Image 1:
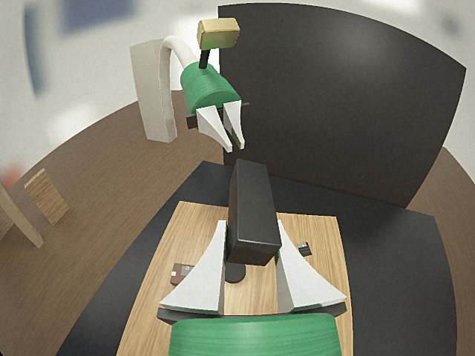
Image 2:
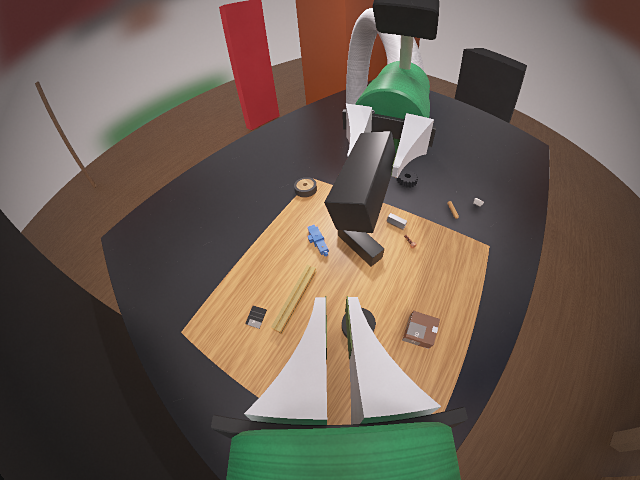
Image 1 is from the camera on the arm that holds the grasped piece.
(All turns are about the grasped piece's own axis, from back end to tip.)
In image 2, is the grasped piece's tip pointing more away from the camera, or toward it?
Toward
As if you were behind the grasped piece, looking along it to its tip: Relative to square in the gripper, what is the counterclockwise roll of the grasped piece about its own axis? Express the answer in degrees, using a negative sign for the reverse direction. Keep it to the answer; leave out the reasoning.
-15
